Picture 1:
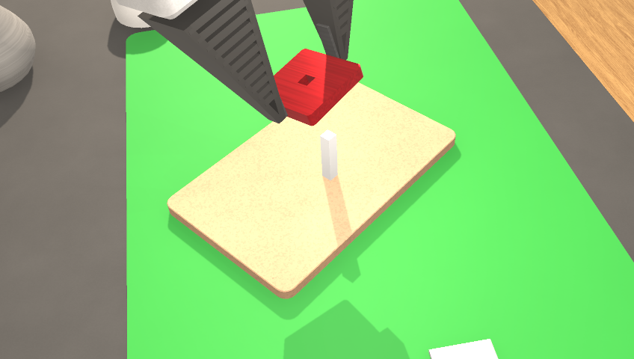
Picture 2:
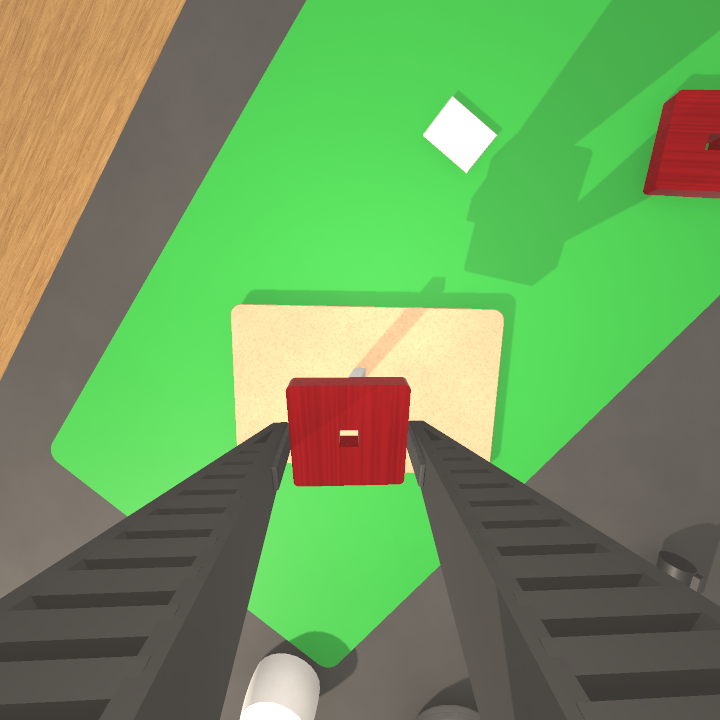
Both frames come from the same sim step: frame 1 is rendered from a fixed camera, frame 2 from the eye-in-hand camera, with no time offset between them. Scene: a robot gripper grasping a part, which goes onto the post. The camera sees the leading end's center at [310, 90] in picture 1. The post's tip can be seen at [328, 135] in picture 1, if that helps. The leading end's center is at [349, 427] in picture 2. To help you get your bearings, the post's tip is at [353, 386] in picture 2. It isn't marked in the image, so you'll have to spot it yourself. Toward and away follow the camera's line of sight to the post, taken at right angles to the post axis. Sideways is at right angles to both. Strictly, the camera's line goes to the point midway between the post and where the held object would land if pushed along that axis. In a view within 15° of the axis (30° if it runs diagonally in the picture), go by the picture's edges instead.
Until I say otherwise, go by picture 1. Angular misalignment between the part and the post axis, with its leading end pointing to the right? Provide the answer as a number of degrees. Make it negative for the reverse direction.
14
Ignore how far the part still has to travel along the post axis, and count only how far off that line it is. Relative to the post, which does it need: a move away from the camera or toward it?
toward
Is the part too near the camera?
No
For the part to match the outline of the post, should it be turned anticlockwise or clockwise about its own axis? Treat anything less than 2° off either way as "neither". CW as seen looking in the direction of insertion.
neither
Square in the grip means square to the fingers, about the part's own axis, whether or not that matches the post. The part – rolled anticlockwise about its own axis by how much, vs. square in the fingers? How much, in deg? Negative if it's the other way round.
0
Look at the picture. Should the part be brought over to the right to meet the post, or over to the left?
right
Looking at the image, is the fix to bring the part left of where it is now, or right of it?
The fix is to bring it right.
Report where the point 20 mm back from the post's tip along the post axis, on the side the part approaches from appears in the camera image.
[326, 105]
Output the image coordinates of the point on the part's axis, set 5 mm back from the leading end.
[307, 83]
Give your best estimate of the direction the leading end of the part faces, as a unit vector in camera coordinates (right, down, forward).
[0.28, 0.67, 0.69]
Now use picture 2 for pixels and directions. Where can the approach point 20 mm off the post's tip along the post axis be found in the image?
[346, 398]
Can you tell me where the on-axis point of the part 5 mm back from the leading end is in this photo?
[349, 435]
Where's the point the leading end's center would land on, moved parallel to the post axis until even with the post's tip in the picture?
[357, 405]
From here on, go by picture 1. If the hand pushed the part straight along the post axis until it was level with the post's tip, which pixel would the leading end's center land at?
[313, 130]
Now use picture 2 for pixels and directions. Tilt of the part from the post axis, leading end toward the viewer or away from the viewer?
toward
